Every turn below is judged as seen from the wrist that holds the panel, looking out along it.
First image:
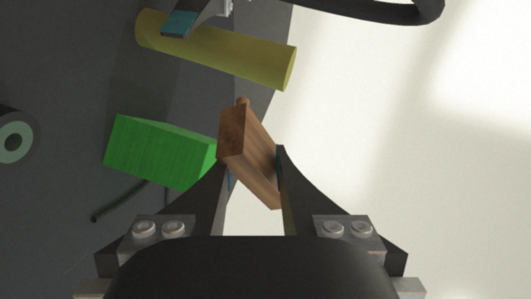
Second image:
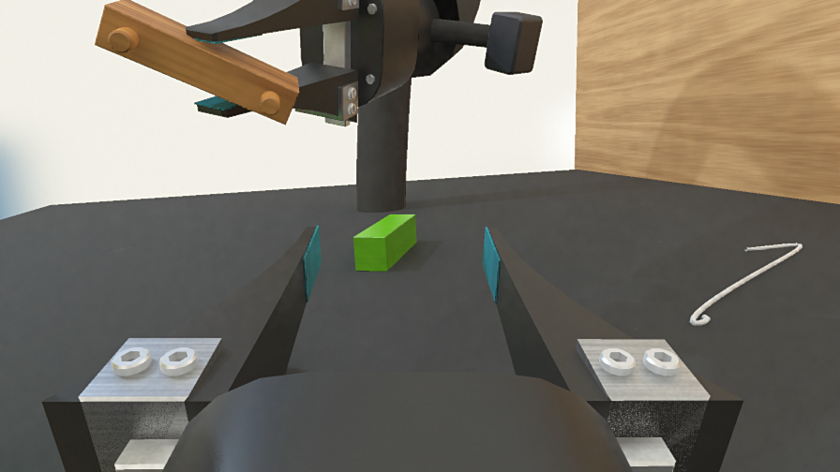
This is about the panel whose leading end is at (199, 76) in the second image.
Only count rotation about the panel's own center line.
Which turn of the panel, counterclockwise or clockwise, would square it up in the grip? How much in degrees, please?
Clockwise, 24.5 degrees
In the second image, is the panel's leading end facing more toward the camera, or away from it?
Toward
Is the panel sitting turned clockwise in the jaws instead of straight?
No
